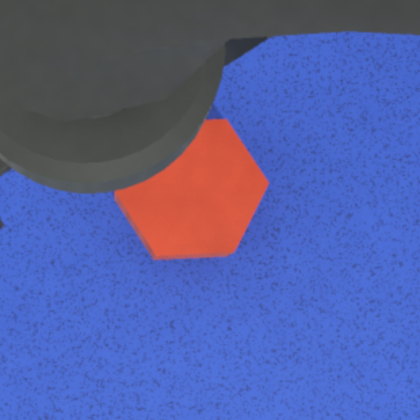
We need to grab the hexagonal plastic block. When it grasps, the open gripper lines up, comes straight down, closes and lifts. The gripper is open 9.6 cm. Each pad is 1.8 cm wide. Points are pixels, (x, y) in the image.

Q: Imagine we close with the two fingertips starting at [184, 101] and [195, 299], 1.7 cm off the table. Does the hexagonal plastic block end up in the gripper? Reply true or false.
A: true
